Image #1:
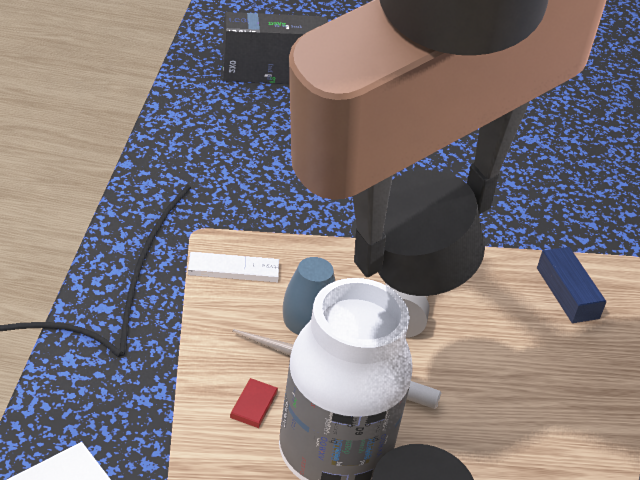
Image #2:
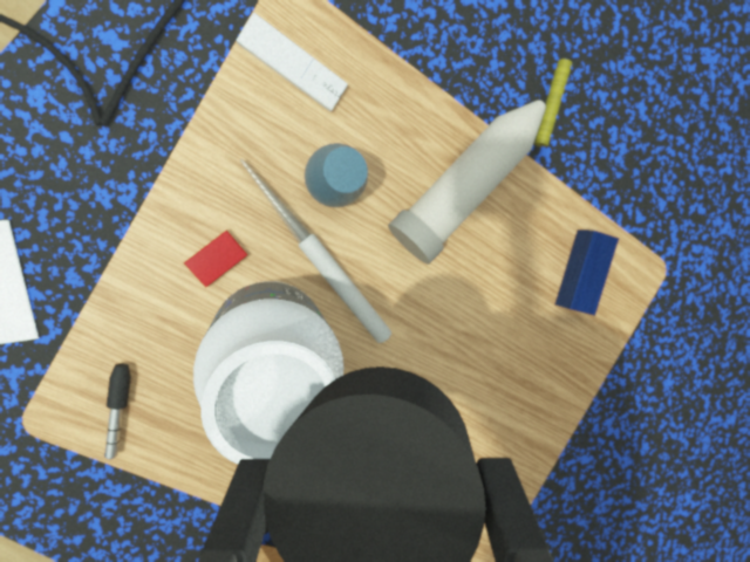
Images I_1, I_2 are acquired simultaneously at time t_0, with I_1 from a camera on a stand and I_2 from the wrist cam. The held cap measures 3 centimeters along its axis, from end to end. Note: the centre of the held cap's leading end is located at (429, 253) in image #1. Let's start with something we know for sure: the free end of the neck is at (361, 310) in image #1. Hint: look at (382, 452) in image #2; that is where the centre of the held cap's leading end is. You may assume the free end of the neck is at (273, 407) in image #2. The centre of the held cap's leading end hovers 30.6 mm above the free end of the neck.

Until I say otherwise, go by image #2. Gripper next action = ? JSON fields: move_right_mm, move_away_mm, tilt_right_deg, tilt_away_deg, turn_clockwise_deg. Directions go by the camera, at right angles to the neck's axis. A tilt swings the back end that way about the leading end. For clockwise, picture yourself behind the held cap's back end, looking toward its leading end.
{"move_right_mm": -29.9, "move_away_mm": -12.9, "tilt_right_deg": 18, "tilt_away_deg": 11, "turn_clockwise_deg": 0}
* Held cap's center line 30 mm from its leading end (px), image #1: (419, 212)
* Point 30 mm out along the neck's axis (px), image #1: (370, 266)
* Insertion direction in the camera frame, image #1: [-0.11, 0.74, 0.66]
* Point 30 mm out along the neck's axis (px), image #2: (275, 448)
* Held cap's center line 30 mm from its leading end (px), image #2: (371, 503)
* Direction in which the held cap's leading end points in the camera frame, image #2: [0.10, -0.06, 0.99]
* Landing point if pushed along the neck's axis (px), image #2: (361, 412)
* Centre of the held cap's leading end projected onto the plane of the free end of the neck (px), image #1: (419, 297)
